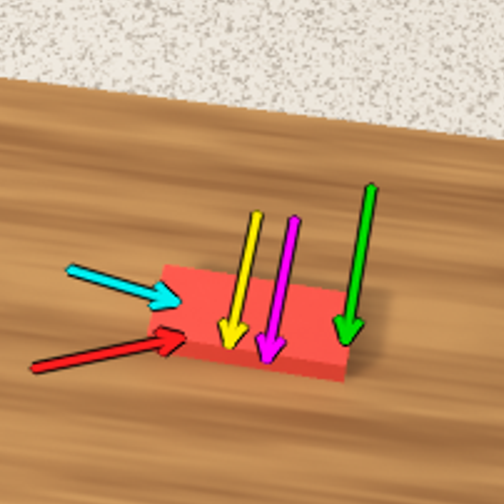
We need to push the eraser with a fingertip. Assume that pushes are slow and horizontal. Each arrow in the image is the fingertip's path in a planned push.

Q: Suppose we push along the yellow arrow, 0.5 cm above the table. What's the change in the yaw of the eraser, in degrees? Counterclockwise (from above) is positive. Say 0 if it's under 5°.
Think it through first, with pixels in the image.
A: The push goes from (257, 214) to (229, 344).
In the image, it goes mostly down.
The center of mass is at (254, 323).
The push's line passes left of the center of mass.
Pushing down, left of the center of mass, turns it counterclockwise.
Answer: 38
